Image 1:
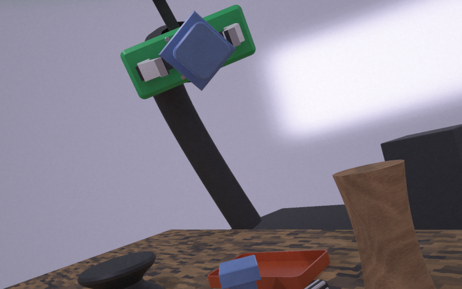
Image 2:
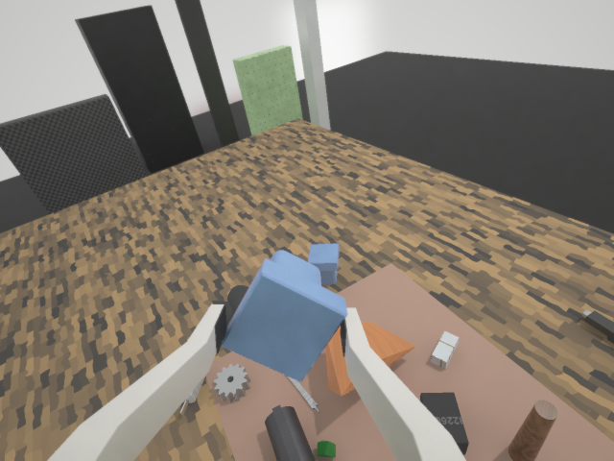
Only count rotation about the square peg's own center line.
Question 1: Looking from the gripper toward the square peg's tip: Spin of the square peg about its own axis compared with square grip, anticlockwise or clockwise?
Clockwise
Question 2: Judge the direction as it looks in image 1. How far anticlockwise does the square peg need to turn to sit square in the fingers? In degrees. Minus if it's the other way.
-28
